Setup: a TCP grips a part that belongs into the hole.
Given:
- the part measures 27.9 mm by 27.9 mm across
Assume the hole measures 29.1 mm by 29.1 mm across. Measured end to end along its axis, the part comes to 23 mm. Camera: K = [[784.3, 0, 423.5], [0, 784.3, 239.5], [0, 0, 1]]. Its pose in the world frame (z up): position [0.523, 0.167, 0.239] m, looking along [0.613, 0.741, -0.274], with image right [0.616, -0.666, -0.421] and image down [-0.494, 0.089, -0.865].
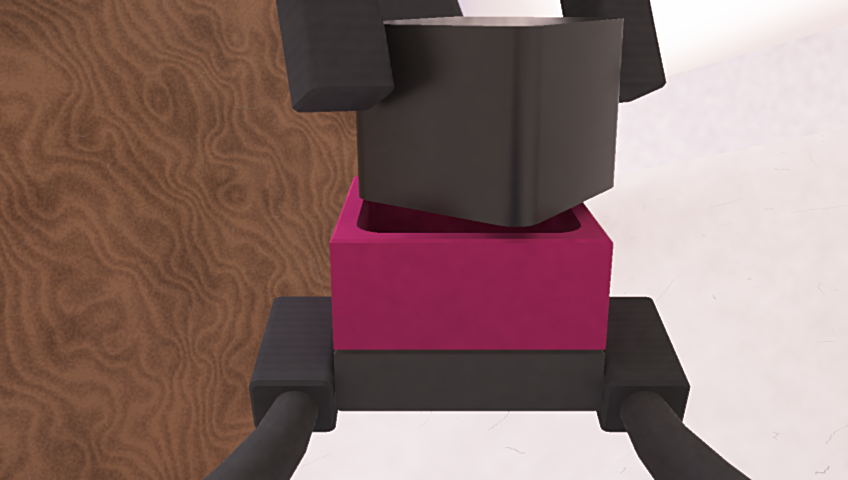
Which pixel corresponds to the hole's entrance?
[464, 202]
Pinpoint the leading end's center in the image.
[488, 190]
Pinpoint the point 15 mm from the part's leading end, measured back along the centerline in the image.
[489, 82]
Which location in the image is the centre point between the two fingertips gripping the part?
[496, 97]
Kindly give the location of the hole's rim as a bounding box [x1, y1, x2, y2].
[353, 179, 587, 233]
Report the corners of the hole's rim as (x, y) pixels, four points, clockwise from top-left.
[369, 179], [551, 179], [587, 233], [353, 233]
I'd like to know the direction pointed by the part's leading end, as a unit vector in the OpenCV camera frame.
[0.01, 0.95, 0.30]
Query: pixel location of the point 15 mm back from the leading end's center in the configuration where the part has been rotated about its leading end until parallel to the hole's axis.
[490, 82]
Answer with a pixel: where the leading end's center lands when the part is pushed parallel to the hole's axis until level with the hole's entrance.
[487, 203]
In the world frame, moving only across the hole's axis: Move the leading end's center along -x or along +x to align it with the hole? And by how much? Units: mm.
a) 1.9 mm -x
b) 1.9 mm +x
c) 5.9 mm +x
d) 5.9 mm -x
a
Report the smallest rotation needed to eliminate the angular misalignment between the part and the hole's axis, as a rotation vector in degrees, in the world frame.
[1, 1, 0]
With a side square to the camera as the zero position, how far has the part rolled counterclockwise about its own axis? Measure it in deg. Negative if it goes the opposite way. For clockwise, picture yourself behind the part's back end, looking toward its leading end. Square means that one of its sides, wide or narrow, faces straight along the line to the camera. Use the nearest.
-32
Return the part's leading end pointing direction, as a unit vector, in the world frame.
[-0.28, 0.30, -0.91]
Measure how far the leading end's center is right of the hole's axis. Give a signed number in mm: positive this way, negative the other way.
3.3
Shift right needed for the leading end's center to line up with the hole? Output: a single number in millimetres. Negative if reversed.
-3.3
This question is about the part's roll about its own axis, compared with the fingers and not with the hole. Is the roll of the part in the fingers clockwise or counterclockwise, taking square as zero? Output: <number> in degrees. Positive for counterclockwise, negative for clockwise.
24
